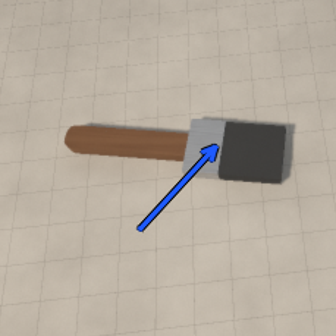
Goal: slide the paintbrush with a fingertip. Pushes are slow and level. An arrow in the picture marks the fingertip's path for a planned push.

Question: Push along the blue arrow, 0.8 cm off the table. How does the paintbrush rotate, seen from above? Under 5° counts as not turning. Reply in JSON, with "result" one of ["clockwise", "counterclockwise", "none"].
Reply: {"result": "counterclockwise"}
